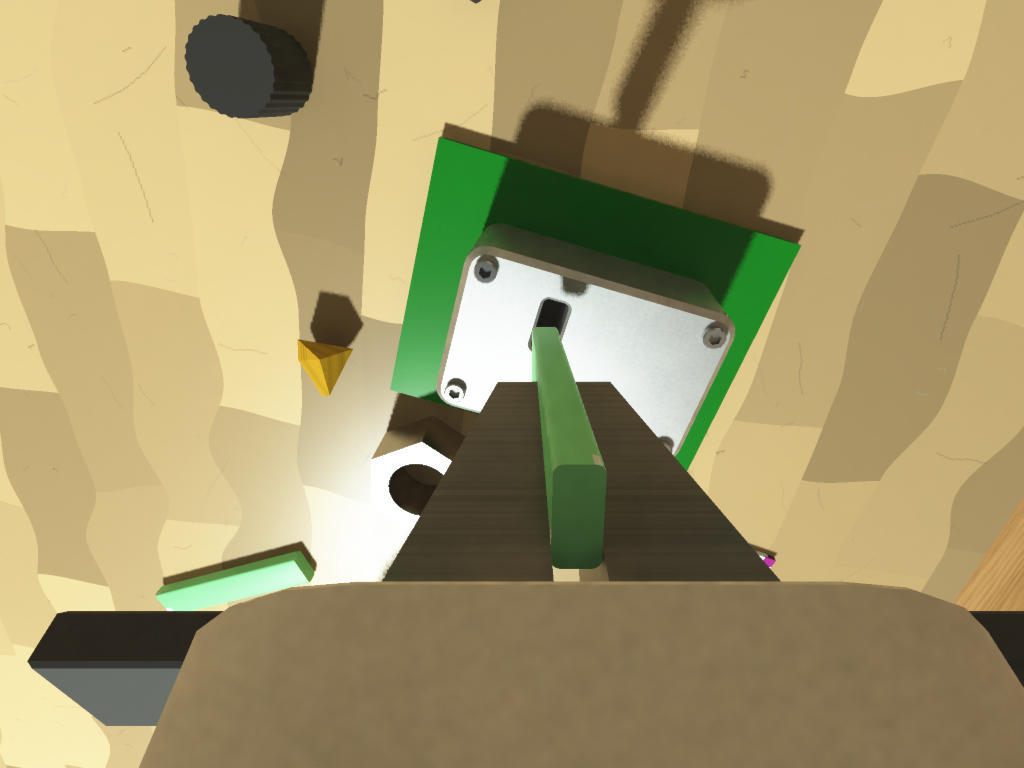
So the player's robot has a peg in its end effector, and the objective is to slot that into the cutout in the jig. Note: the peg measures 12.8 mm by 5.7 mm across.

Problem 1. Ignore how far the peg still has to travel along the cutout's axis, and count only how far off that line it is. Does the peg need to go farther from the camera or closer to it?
Closer to the camera, by 0.7 mm.
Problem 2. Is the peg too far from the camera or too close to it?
Too far from the camera, by 0.7 mm.
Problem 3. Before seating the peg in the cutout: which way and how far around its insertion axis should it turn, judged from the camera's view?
clockwise 16°
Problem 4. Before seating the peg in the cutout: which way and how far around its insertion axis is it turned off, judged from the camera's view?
counterclockwise 16°
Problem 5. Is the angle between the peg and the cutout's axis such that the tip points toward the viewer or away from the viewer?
away
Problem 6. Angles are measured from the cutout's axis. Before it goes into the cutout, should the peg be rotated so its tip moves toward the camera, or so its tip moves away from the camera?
It should be rotated so its tip moves toward the camera.
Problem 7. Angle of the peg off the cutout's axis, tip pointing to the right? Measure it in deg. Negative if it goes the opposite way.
-4
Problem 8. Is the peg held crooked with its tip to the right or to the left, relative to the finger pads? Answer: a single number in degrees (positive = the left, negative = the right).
0
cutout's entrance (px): (549, 327)
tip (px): (544, 355)
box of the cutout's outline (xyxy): [529, 298, 570, 355]
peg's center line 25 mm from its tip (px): (552, 391)
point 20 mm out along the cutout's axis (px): (546, 361)
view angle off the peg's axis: 15°
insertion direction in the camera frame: [0.09, -0.44, 0.89]
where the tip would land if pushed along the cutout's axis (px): (546, 330)
